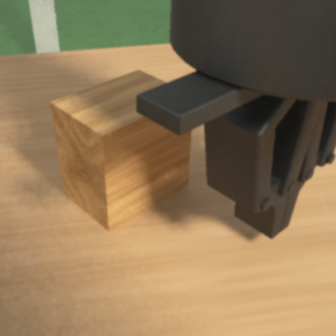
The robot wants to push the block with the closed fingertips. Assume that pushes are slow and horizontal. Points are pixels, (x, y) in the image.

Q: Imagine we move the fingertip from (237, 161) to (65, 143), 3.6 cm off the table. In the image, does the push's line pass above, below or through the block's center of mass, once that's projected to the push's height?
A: Below it

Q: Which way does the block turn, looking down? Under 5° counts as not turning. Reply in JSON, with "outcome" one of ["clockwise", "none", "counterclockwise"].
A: {"outcome": "clockwise"}
